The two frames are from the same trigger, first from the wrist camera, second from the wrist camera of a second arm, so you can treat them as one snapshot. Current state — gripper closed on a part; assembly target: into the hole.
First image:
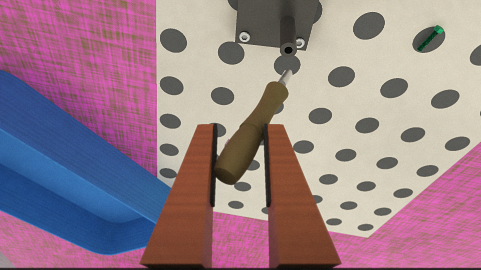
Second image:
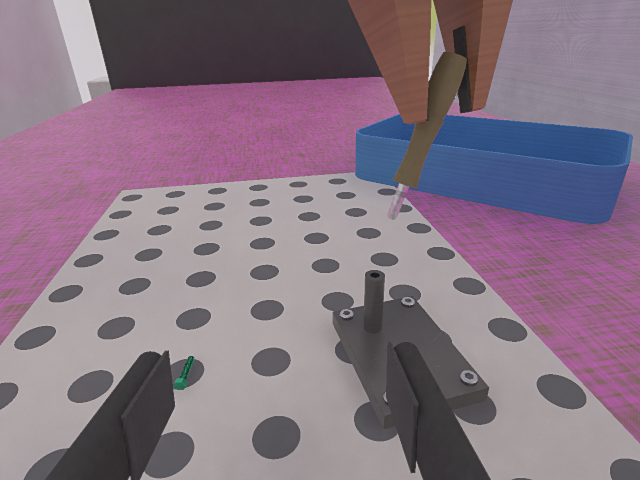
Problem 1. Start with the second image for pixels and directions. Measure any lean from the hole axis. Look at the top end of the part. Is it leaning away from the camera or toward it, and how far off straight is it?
Away from the camera, 12 degrees
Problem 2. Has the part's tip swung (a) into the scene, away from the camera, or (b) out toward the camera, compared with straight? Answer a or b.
b
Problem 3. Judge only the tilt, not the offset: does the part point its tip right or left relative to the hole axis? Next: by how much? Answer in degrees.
left, 18°
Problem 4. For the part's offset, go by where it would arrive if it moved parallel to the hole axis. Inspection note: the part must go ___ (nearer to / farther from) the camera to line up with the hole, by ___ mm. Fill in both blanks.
Farther from, 6.8 mm
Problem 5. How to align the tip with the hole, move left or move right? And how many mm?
left, 5.2 mm
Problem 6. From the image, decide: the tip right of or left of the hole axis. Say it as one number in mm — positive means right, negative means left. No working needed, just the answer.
5.2
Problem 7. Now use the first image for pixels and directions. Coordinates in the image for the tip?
(289, 71)
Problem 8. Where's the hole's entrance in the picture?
(288, 50)
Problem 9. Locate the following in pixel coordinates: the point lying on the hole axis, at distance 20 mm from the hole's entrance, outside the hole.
(289, 74)
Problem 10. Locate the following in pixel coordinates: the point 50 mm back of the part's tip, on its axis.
(236, 156)
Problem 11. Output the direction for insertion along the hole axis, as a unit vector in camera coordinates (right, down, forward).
[0.08, -0.73, 0.67]
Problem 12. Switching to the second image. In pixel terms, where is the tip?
(391, 218)
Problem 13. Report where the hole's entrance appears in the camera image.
(374, 275)
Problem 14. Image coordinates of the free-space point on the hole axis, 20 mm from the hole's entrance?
(376, 233)
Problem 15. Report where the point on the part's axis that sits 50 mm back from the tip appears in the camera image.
(444, 83)
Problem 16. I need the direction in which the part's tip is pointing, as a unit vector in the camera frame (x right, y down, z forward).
[-0.30, 0.90, 0.31]
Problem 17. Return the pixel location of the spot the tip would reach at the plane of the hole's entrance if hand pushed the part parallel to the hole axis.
(387, 284)
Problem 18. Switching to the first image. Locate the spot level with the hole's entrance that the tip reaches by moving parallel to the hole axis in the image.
(287, 35)
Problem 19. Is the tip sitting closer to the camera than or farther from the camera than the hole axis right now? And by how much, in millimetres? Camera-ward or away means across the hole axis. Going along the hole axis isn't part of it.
closer, 8.5 mm
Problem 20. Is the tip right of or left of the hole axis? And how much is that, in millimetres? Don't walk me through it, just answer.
0.0 mm
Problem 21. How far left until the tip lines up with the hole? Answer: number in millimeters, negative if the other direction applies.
0.0
